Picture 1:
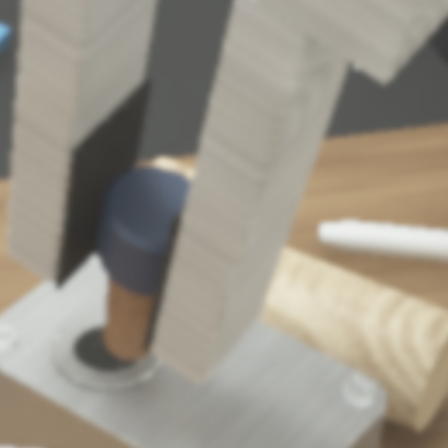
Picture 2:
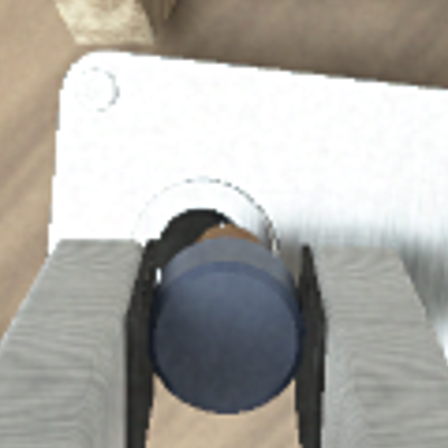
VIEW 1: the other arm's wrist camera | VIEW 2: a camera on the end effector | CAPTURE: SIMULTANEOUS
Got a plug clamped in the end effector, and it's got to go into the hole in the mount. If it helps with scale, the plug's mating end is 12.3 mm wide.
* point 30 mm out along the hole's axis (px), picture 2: (134, 276)
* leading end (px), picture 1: (130, 337)
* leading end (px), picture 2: (228, 260)
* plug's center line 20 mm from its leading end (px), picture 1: (144, 270)
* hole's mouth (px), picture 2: (201, 255)
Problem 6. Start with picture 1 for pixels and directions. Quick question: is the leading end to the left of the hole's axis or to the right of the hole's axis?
right
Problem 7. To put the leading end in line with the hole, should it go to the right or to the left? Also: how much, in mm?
left, 4.1 mm
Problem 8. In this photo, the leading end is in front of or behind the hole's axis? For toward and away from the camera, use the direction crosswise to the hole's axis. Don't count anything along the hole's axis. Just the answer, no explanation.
in front
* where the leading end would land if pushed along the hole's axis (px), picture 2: (237, 257)
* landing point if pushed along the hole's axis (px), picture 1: (130, 358)
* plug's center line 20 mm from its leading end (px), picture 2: (227, 300)
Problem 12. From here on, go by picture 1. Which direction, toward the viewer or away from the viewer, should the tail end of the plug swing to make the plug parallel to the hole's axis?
away
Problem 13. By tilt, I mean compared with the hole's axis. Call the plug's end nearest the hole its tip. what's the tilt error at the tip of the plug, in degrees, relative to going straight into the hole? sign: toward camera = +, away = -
-14°
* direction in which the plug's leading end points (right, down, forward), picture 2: [-0.06, -0.31, 0.95]
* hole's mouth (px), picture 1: (108, 348)
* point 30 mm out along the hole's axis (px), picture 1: (106, 213)
